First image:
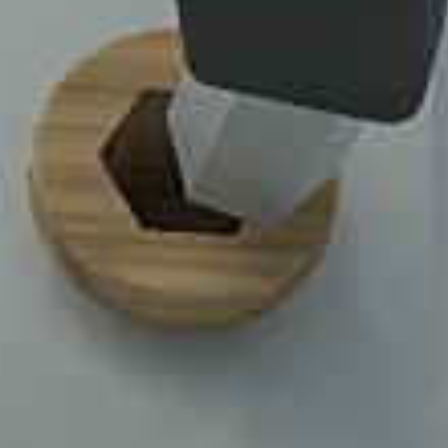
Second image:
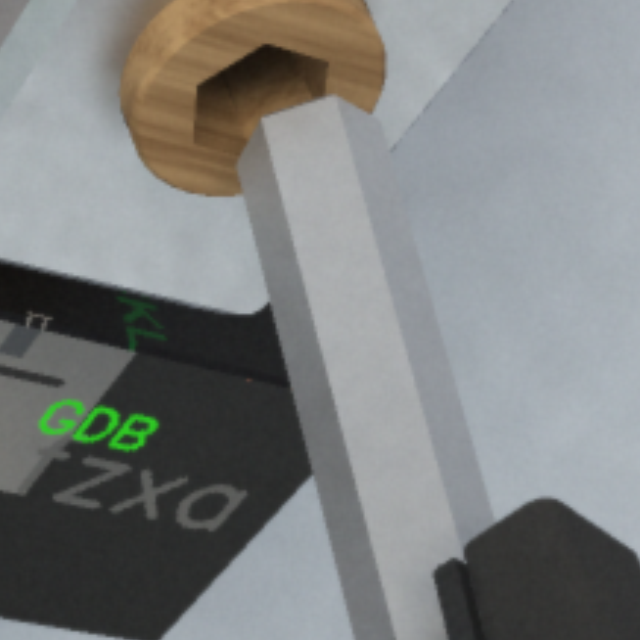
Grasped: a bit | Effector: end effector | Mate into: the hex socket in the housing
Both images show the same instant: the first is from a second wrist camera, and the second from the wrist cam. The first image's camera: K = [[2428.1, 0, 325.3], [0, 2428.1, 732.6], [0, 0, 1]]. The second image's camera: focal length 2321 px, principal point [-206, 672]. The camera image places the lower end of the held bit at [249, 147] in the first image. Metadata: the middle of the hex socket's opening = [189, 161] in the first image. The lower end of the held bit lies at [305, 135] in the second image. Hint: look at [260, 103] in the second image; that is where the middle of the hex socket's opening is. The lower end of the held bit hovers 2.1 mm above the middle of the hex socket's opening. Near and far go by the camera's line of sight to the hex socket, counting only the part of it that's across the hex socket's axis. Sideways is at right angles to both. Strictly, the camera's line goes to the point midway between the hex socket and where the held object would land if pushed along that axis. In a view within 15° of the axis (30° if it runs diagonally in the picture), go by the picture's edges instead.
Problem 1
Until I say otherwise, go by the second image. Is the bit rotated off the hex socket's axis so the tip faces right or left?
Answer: Right
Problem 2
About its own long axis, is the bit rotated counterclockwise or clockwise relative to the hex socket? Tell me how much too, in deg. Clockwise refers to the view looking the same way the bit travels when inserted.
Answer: Clockwise, 14°
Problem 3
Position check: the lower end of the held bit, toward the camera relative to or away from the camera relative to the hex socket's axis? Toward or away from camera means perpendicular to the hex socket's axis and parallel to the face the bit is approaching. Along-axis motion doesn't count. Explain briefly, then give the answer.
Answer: The second image: tip at [305, 135], hex socket at [260, 103]
The first image: tip at [249, 147], hex socket at [189, 161]
Let g be the gap along the axis, d the offset away from the second image's camera, and s the offset to the right in the second image
s ≈ 1.9 mm
In the second image it looks 3.1 mm out along the axis: 0.71 g + 0.7 d - 0.01 s = 3.1
In the first image it looks 1.4 mm out along the axis: 0.5 g - 0.42 d + 0.75 s = 1.4
Solving: g = 2.0 mm, d = 2.4 mm
Final answer: Away
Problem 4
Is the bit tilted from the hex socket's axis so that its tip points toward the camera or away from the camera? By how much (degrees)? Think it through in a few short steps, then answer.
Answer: Tip at [305, 135]
30 mm back along its center line: [413, 538]
If it were straight, that would be at [450, 486]
The difference has a component of 40.9 px away from the camera
At about 9.56 px/mm, that's 40.9 / 9.56 = 4.3 mm
Its tail end leans asin(4.3 / 30) = 8° that way, so its tip points toward the camera
Final answer: Toward, 8°
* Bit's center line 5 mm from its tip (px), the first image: [266, 114]
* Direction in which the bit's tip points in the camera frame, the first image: [-0.21, 0.11, 0.97]
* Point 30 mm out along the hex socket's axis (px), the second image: [398, 450]
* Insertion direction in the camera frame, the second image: [-0.15, -0.81, 0.57]
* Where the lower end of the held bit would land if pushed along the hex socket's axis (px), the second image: [296, 114]
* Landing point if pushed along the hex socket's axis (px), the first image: [244, 166]
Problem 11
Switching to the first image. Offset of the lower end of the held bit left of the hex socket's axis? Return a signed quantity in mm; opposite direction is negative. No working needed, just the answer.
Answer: -3.0
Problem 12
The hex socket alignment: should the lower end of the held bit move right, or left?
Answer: Left
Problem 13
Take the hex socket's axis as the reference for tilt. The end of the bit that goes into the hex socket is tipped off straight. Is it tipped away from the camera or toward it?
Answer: away
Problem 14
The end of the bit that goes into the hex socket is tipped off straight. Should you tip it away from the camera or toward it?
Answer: toward
